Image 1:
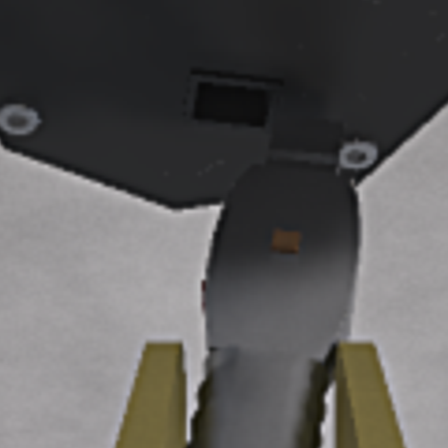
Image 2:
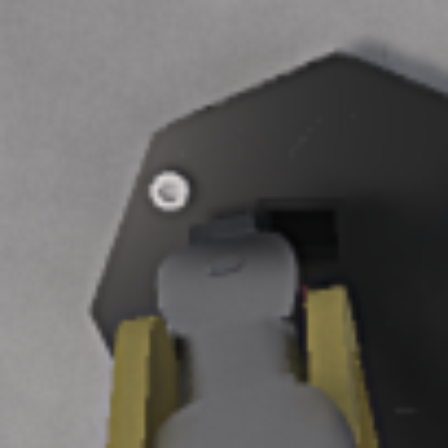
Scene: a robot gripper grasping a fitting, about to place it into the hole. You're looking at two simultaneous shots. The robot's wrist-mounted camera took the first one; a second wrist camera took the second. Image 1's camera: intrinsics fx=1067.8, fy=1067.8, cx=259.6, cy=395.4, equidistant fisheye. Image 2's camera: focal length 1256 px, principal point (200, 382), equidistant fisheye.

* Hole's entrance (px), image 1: (232, 105)
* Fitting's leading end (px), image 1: (309, 136)
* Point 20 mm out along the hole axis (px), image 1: (228, 212)
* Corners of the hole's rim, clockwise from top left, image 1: (198, 81), (274, 90), (264, 127), (191, 119)
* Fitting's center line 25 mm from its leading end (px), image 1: (287, 259)
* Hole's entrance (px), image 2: (301, 235)
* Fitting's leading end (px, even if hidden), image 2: (224, 240)
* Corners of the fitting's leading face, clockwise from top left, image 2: (189, 225), (250, 213), (258, 254), (198, 266)
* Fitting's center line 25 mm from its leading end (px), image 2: (232, 299)
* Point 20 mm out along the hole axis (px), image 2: (292, 263)
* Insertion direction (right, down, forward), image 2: [0.14, -0.31, 0.94]
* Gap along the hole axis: 4 mm
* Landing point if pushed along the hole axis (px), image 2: (227, 234)
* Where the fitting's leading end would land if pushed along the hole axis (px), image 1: (309, 115)
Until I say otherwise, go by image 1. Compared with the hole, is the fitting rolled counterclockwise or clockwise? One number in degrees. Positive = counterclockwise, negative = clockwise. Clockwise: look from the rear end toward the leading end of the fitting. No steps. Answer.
9.3
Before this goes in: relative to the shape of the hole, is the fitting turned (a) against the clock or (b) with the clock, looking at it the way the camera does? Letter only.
a
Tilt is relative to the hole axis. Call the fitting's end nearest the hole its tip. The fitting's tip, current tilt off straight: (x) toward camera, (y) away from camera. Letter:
y
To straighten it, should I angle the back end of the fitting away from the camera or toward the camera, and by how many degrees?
Away from the camera, 8.5 degrees
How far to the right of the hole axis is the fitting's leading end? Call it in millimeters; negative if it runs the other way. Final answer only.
11
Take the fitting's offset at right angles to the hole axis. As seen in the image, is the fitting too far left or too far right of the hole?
Too far right
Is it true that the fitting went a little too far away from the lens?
Yes
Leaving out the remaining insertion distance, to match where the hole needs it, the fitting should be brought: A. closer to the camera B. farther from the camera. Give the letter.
A
